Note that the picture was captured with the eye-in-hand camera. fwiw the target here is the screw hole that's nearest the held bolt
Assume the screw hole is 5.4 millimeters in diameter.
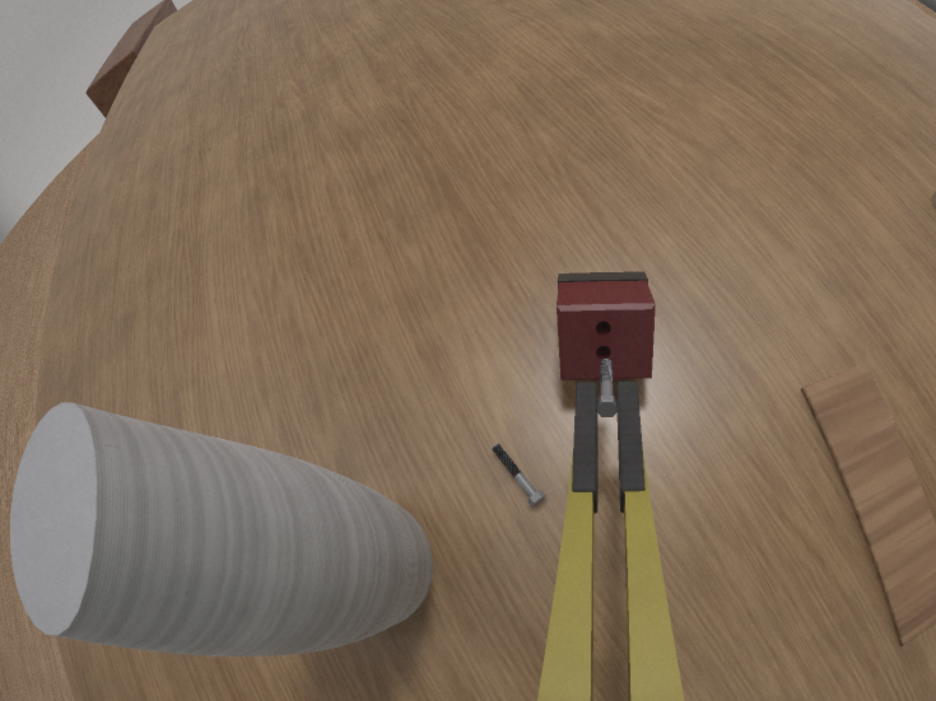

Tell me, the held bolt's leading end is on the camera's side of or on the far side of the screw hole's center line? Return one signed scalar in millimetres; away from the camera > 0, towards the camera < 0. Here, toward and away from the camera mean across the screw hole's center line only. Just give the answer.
0.2

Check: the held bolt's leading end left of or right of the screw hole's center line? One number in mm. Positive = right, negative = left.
0.6

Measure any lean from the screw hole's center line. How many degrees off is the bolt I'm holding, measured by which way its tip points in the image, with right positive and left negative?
2°

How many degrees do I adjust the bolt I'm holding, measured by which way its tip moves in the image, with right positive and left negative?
-2°

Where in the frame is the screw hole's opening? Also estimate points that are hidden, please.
(603, 352)

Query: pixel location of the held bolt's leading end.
(606, 363)

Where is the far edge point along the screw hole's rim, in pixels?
(604, 359)

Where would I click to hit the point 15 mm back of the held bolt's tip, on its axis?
(606, 386)

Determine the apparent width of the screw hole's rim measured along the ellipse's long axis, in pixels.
15

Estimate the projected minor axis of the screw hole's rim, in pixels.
13

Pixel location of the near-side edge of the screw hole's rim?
(602, 345)

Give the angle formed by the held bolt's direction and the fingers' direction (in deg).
14

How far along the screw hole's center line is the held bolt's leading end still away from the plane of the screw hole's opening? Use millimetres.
8.2 mm

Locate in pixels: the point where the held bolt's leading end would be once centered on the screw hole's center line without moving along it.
(604, 363)

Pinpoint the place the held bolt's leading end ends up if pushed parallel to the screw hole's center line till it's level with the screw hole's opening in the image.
(605, 352)

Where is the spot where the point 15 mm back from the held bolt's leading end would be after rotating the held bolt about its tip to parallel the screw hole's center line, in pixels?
(608, 385)
